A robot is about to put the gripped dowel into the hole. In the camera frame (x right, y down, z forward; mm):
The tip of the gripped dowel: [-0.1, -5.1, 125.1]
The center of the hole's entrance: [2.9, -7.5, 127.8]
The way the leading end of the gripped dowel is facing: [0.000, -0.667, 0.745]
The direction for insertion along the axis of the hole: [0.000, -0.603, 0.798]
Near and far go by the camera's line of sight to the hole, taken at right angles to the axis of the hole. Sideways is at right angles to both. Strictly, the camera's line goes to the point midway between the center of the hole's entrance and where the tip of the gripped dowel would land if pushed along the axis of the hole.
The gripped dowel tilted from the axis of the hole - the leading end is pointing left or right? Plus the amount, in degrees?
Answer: 0°
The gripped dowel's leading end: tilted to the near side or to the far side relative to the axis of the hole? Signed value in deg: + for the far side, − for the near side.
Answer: -5
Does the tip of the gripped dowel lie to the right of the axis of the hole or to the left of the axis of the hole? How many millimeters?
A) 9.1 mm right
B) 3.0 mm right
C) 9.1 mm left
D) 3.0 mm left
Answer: D
